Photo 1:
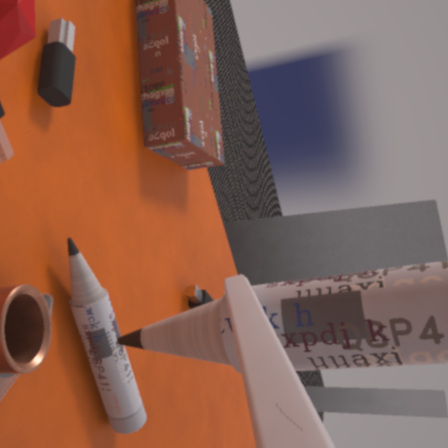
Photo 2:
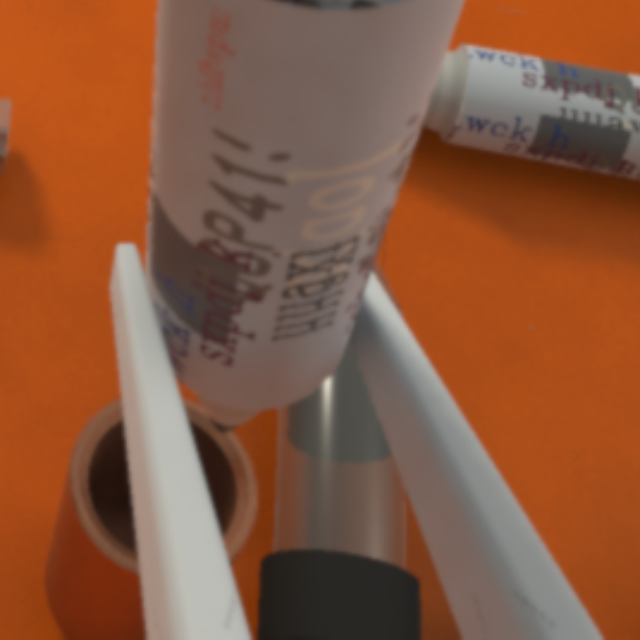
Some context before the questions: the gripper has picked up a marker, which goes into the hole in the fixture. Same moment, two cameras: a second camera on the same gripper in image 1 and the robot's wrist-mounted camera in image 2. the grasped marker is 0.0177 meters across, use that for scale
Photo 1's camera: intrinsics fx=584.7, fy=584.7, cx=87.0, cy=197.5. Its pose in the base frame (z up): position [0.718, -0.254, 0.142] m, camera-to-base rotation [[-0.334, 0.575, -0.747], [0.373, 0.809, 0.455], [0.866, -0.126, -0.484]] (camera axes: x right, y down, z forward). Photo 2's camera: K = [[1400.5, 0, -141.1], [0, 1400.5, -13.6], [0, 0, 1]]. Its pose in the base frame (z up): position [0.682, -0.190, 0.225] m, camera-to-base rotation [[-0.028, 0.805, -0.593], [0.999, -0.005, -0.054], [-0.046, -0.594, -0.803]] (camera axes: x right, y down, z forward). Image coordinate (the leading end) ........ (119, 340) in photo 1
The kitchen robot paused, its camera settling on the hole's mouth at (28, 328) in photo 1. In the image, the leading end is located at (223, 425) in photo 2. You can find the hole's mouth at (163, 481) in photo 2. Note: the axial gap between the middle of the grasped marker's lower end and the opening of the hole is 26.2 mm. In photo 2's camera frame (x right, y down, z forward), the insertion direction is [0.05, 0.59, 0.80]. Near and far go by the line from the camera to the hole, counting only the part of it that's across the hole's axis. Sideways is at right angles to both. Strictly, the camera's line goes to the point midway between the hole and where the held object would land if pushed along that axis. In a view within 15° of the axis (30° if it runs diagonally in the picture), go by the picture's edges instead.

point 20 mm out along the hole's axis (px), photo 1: (94, 326)
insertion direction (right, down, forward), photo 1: [-0.87, 0.13, 0.48]
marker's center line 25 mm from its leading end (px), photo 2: (240, 332)
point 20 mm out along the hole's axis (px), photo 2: (186, 425)
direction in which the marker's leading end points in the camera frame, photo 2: [0.14, 0.59, 0.79]
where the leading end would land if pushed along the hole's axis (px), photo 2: (188, 499)
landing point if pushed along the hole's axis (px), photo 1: (29, 341)
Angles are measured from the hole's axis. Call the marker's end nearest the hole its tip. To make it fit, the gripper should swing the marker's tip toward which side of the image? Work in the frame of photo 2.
Left
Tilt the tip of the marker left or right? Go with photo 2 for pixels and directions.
Left
